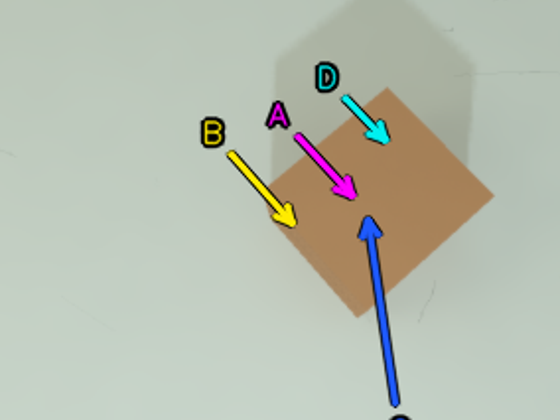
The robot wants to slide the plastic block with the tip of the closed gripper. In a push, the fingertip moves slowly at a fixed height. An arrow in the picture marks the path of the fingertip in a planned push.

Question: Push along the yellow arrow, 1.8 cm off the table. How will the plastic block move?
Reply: It slides, and turns counterclockwise by about 20° (seen from above).
